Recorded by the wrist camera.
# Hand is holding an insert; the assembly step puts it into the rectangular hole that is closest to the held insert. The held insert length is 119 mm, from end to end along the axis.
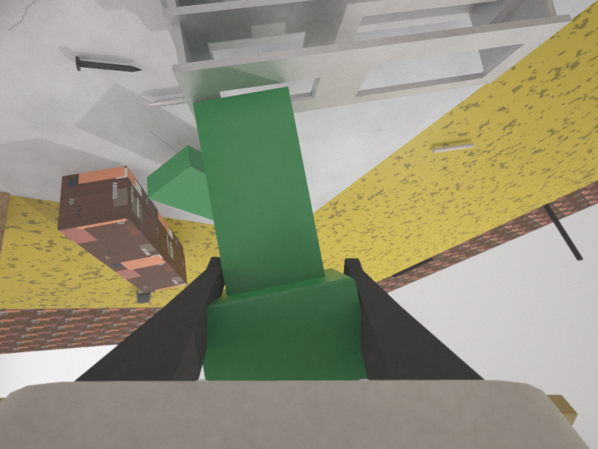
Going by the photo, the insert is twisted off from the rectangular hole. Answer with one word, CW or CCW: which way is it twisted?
CCW
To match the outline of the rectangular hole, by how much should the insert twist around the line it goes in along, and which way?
Clockwise, 5°.
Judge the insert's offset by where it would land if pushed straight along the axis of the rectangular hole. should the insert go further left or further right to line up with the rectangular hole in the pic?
further right
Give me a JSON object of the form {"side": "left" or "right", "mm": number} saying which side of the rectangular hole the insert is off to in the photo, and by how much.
{"side": "left", "mm": 12}
